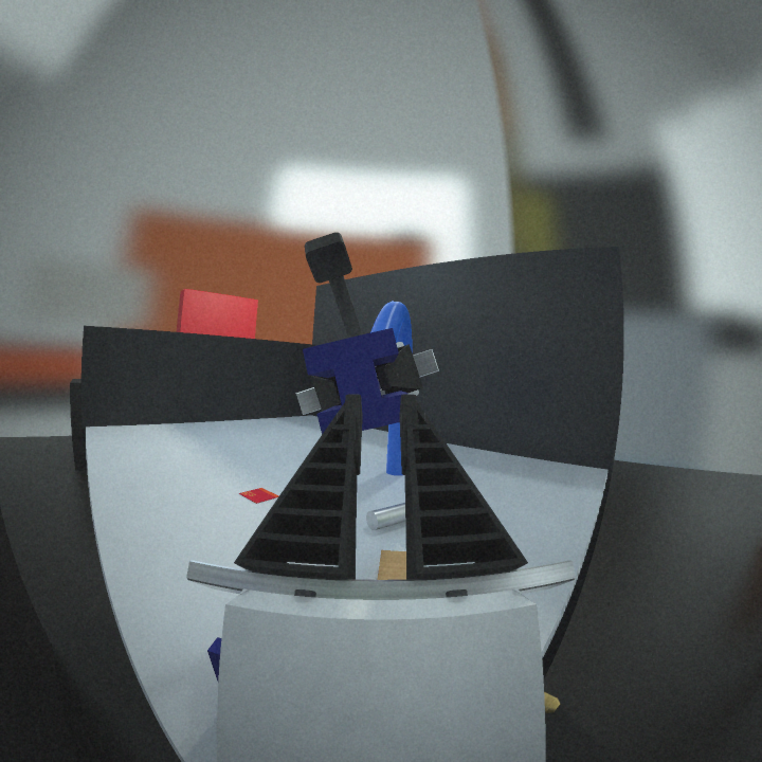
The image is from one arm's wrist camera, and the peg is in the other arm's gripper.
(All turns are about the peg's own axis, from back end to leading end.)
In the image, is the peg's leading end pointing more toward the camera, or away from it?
toward

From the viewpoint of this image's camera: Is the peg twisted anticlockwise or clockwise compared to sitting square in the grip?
clockwise

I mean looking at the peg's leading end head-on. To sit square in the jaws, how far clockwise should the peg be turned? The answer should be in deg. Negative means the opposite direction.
-5
